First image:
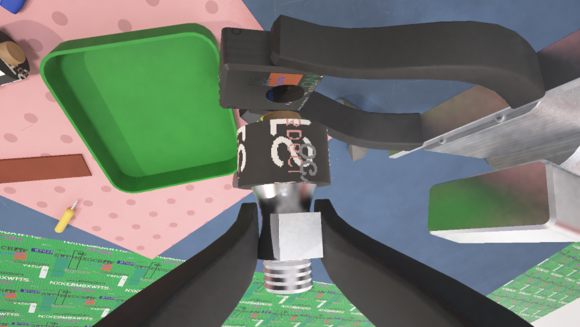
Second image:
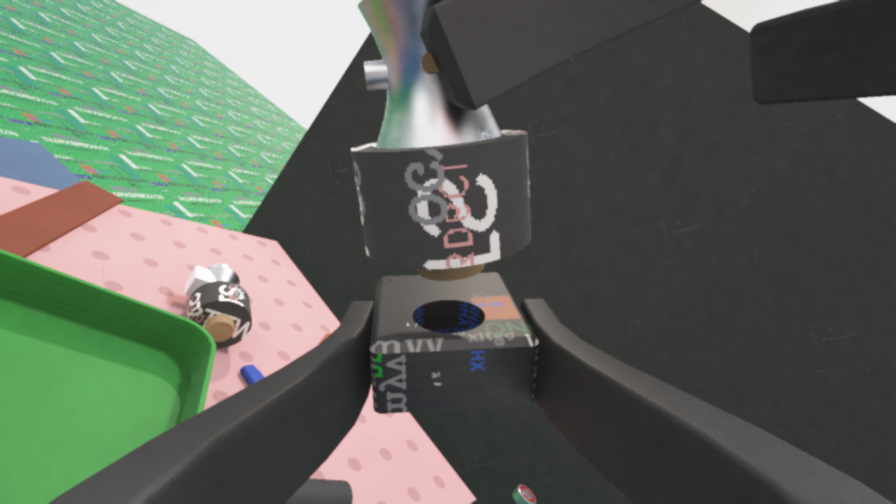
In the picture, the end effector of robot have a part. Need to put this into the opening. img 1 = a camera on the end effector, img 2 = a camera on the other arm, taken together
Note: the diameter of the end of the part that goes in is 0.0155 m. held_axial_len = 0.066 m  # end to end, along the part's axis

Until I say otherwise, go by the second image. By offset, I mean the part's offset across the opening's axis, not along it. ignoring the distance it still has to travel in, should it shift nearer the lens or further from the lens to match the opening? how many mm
nearer the lens, 3 mm
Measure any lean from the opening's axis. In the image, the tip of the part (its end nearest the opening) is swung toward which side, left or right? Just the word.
right
